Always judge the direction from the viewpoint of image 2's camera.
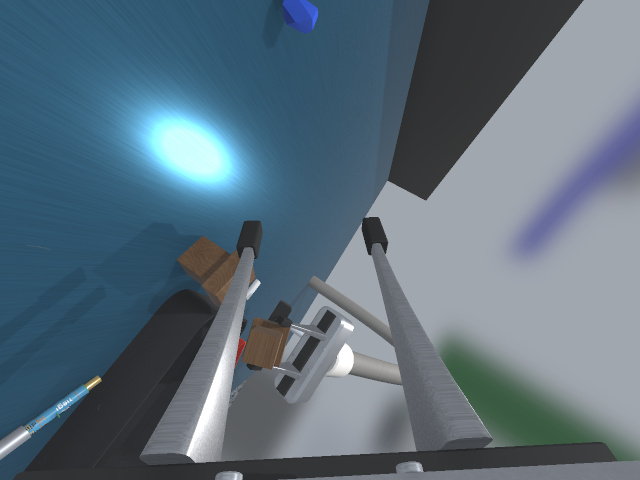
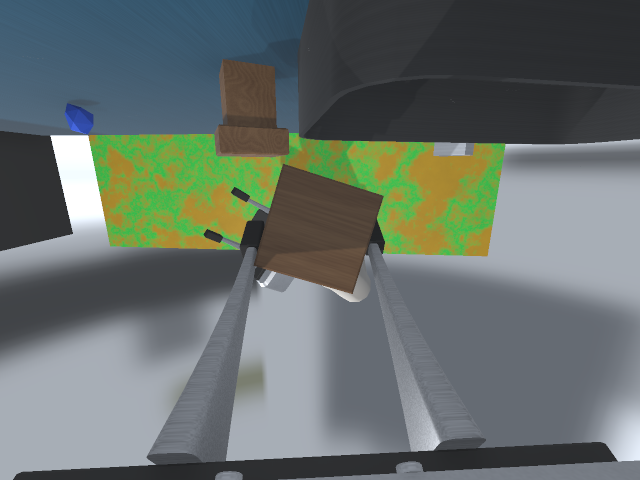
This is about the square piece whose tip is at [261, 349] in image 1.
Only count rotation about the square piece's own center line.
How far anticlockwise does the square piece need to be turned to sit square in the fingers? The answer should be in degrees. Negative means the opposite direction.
+19

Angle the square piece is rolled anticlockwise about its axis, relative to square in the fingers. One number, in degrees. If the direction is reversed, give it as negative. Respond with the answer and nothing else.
-19
